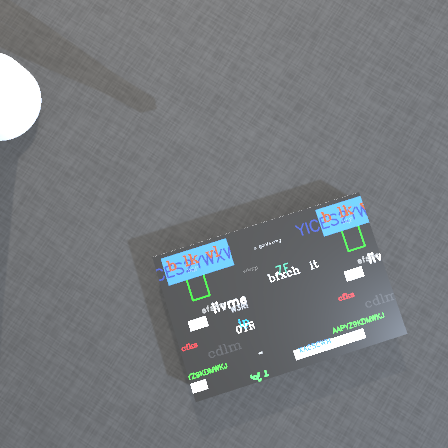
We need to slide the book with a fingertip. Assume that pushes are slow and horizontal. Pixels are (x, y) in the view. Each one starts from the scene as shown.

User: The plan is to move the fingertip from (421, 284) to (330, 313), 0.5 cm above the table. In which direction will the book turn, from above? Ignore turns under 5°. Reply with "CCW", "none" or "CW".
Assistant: CW

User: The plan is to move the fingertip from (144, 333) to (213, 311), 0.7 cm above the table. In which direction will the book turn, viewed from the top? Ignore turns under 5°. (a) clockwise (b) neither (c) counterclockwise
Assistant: b

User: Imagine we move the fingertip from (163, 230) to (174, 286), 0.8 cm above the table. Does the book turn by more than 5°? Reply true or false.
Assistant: true

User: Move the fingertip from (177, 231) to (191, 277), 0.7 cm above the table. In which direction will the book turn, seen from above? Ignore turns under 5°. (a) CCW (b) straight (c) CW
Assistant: a

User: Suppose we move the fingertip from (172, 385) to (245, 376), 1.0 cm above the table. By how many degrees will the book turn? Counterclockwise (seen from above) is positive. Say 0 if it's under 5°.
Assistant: 17

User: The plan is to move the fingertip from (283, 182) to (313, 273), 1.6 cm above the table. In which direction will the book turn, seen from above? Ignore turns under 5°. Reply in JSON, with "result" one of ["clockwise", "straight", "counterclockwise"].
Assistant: {"result": "clockwise"}

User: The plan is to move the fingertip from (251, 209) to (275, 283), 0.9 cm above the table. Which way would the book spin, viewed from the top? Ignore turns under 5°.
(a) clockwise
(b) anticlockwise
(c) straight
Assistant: c

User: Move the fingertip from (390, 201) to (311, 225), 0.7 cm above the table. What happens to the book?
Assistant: It slides, and turns counterclockwise by about 10° (seen from above).

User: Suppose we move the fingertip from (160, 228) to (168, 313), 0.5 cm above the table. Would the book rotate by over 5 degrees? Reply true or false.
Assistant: true

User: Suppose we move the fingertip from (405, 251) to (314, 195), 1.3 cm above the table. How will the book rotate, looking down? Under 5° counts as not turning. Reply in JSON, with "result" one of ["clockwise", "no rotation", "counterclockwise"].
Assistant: {"result": "counterclockwise"}

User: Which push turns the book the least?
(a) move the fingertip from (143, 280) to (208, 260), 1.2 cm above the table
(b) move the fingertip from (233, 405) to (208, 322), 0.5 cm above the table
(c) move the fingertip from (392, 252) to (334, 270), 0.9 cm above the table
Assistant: (c)
